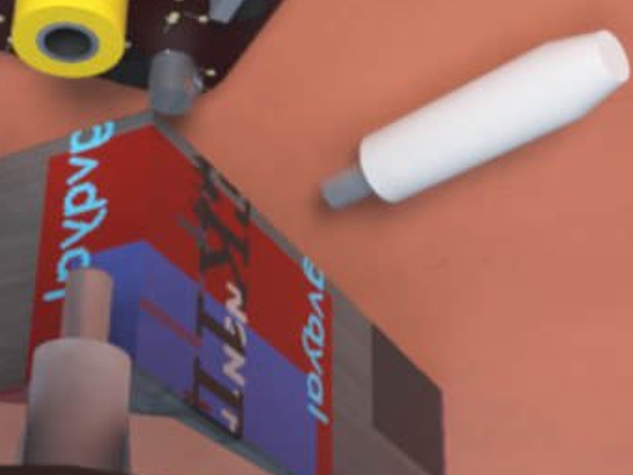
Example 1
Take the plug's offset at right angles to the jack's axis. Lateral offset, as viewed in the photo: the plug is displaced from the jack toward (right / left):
Right
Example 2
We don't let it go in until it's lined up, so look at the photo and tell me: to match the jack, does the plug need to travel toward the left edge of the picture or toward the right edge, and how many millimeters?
Toward the left edge, 5.4 mm
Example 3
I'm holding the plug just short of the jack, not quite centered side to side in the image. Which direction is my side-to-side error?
Rightward.
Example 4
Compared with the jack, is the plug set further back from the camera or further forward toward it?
Further back
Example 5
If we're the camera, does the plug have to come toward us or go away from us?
toward us
